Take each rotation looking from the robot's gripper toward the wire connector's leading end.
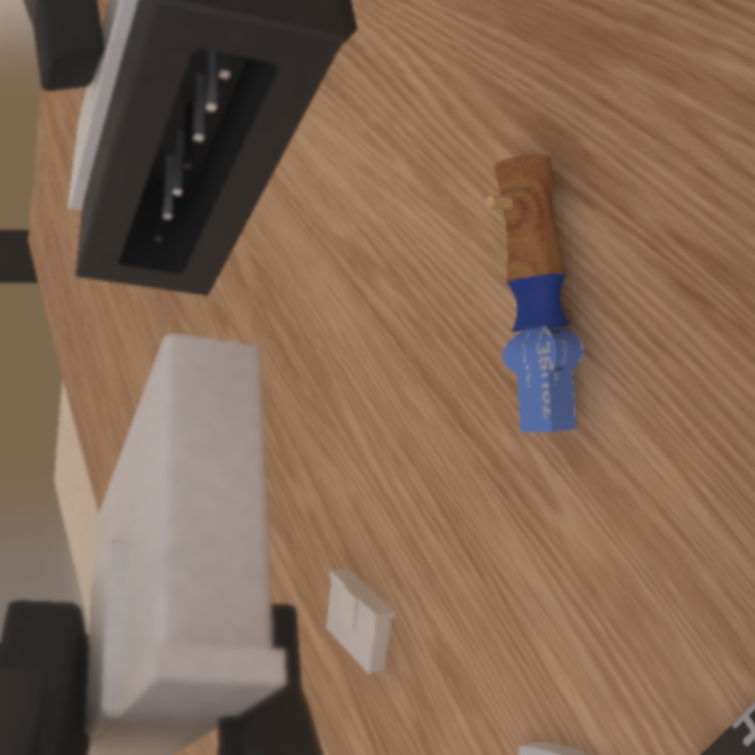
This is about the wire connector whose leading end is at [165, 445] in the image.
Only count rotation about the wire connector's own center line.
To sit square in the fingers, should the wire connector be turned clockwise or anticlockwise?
anticlockwise
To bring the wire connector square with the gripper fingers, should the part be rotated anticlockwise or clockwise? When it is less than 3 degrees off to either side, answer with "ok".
anticlockwise
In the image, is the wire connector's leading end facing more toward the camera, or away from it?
away
